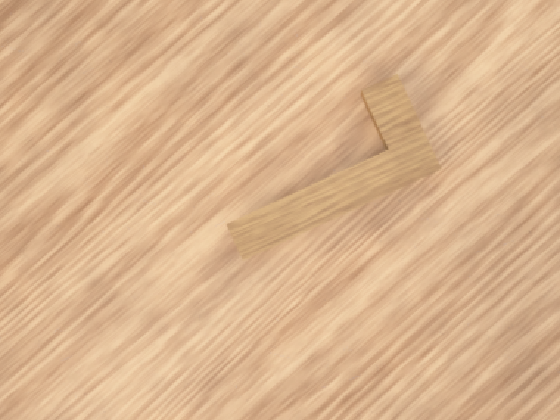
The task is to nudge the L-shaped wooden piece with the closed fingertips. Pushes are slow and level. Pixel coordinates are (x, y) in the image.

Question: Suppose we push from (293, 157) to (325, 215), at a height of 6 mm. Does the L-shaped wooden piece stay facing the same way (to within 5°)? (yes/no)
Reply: no

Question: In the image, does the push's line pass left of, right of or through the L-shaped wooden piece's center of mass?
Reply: Left of it

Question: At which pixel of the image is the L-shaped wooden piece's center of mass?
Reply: (347, 177)
